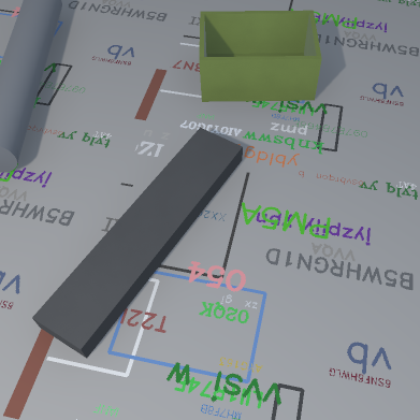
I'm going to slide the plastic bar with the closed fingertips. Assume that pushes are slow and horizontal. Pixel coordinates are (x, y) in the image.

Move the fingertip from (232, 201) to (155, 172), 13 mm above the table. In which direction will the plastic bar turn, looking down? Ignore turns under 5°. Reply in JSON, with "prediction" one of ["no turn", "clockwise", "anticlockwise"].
{"prediction": "anticlockwise"}
